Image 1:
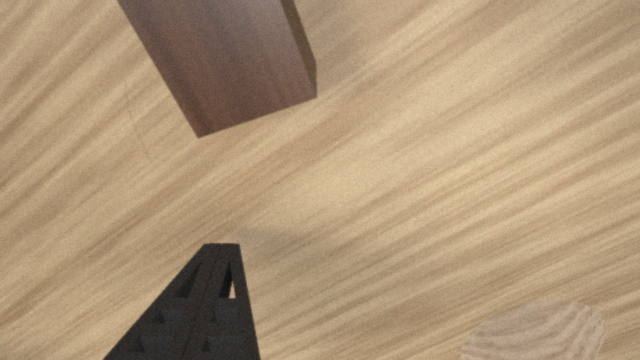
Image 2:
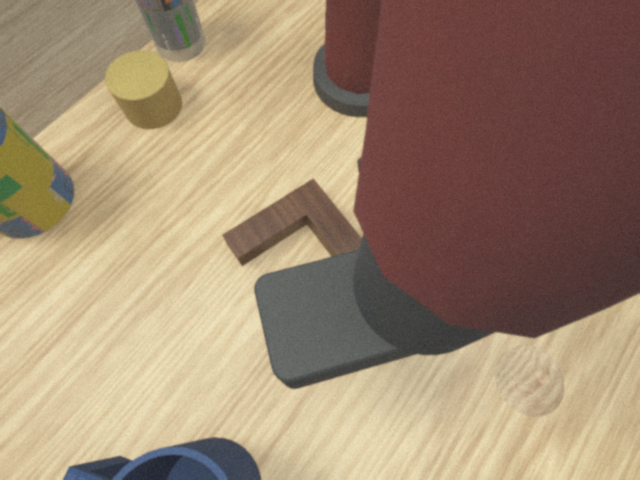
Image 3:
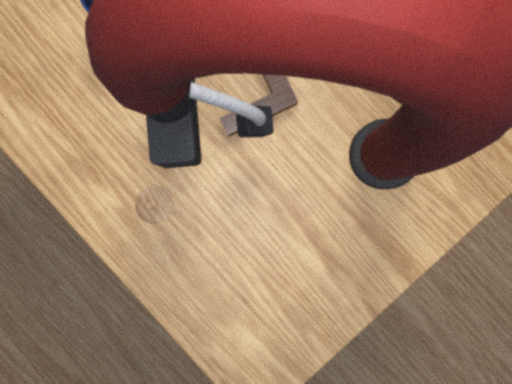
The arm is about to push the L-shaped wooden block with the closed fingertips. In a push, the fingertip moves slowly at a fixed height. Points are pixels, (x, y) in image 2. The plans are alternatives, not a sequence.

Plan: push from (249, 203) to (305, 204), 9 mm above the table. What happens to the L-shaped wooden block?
It slides, and turns clockwise by about 10° (seen from above).

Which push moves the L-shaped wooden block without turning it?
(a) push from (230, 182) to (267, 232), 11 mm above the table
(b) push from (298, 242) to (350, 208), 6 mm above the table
(b)

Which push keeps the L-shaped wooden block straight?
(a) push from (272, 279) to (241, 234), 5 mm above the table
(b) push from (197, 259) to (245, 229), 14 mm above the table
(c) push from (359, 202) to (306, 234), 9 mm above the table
(c)

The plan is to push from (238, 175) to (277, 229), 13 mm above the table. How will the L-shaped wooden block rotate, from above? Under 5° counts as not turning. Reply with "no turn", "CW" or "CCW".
CCW

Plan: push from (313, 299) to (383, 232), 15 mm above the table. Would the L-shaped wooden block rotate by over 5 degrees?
Yes

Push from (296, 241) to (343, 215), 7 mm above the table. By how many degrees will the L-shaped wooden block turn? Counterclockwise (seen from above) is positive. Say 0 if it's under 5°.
0
